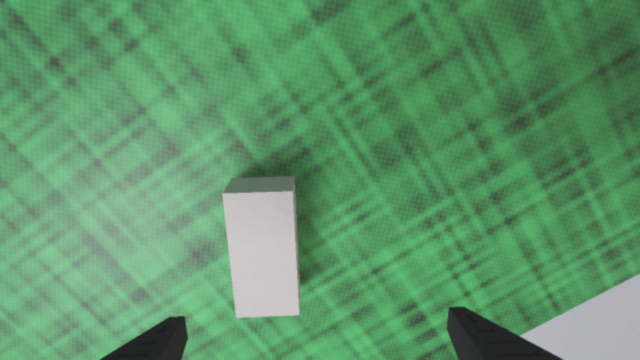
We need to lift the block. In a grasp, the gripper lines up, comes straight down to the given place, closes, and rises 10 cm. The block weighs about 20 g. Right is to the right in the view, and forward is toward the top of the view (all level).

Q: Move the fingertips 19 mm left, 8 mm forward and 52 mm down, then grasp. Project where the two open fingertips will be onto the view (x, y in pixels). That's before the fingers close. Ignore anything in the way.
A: (173, 220) and (358, 214)

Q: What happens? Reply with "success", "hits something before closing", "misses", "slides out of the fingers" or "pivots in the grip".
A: success

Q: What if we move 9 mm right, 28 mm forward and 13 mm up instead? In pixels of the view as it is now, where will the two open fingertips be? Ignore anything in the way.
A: (196, 261) and (518, 250)

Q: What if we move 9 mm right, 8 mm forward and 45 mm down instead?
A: (243, 227) and (435, 221)
